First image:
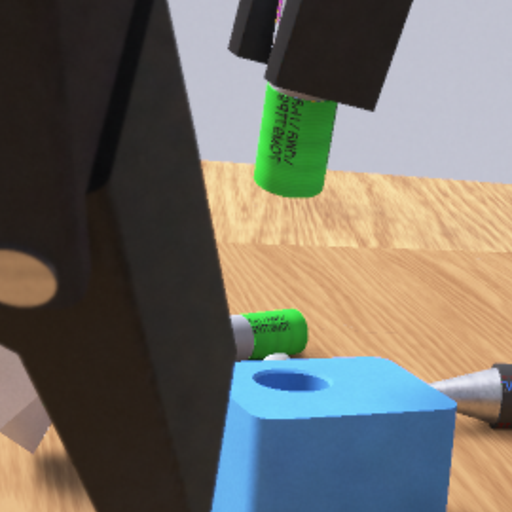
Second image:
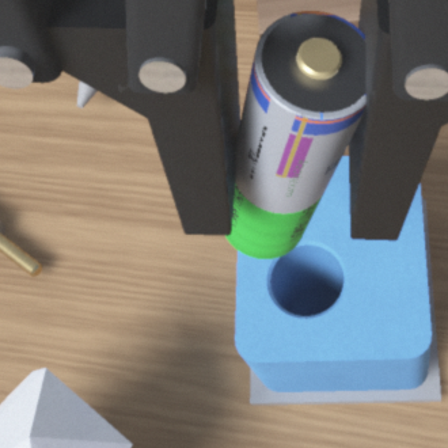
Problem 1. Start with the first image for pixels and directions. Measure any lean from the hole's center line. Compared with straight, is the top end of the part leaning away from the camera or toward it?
Toward
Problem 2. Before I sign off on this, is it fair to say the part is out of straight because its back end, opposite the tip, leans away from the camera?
No
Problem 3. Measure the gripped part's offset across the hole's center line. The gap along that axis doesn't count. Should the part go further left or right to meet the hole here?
right
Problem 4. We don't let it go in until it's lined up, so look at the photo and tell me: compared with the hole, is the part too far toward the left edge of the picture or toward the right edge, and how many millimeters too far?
Toward the left edge, 3.5 mm
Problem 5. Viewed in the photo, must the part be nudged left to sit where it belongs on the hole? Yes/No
No
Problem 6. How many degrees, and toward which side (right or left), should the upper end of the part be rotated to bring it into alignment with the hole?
5° to the left
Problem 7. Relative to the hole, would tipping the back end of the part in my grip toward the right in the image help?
No
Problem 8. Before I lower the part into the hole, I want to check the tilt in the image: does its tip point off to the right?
No
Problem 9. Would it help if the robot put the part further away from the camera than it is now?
No
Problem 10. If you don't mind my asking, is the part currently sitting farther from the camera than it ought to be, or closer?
farther
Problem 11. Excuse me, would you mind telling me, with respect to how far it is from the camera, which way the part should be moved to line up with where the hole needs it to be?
Nearer the camera
